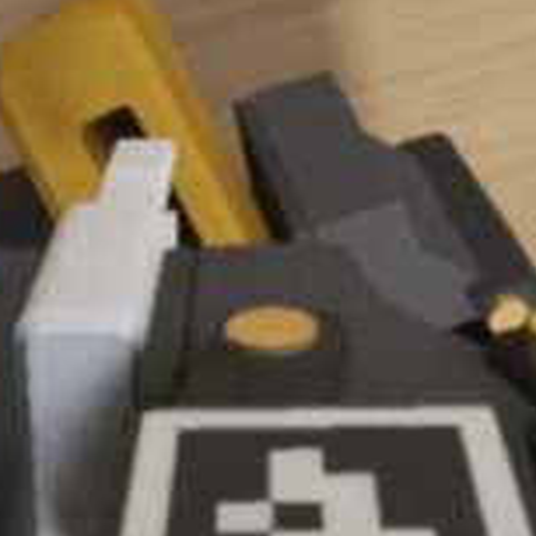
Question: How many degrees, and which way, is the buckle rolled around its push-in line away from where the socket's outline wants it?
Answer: 26° clockwise.

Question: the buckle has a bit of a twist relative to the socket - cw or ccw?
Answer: cw

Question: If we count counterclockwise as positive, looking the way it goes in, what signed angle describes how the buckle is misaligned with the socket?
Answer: -26°

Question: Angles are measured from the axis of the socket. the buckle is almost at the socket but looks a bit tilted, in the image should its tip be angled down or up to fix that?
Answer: its tip should be angled down.

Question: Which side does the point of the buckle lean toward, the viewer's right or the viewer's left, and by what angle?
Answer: The viewer's right, 3°

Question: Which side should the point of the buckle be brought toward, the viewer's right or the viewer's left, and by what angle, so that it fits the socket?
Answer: The viewer's left, 3°
